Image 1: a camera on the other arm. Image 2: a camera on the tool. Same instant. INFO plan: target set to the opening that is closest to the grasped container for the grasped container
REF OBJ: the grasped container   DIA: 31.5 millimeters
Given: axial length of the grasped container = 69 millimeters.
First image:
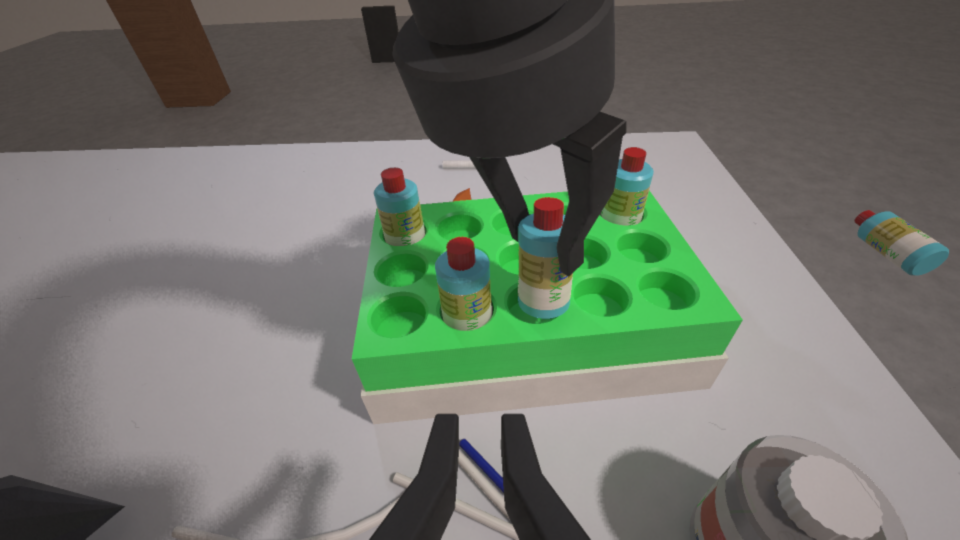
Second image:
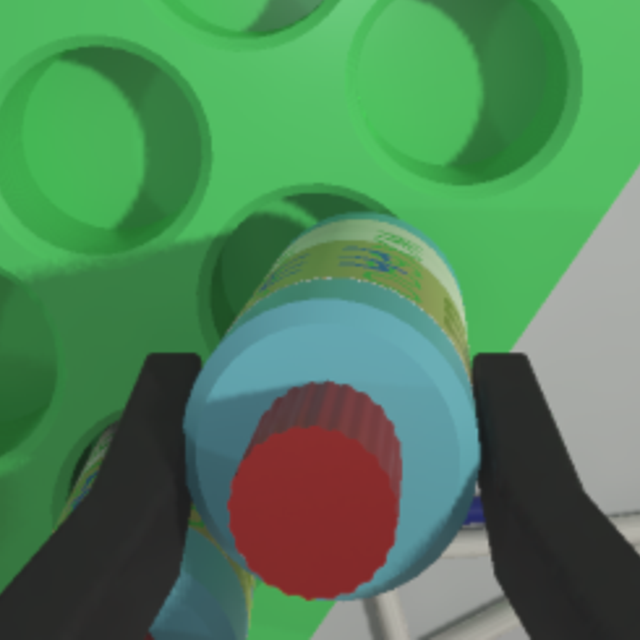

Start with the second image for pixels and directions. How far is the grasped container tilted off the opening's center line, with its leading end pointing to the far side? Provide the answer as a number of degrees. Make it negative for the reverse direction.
4
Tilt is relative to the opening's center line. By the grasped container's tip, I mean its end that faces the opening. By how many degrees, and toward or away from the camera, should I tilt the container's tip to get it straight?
4 degrees, toward the camera.
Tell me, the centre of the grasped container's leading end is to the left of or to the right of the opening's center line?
Right
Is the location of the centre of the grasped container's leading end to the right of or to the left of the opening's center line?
Right
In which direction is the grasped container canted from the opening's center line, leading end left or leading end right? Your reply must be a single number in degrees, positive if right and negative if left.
6
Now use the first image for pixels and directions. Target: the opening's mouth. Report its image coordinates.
x=534, y=300
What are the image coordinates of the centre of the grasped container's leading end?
x=543, y=303
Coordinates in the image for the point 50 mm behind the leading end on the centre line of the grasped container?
x=547, y=234
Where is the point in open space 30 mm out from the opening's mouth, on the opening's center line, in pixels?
x=536, y=265
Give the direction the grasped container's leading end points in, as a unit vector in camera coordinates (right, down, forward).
[0.05, 0.81, 0.59]
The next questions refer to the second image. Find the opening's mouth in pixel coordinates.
x=314, y=300
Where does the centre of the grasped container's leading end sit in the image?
x=364, y=308
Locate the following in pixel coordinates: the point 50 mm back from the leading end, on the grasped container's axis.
x=333, y=431
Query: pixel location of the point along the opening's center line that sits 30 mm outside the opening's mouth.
x=309, y=375
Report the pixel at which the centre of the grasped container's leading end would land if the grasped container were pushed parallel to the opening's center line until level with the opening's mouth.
x=363, y=300
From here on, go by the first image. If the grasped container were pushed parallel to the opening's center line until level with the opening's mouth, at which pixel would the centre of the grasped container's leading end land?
x=543, y=307
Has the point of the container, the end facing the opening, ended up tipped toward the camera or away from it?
Toward the camera
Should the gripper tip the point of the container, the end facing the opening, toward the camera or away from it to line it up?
Away from it
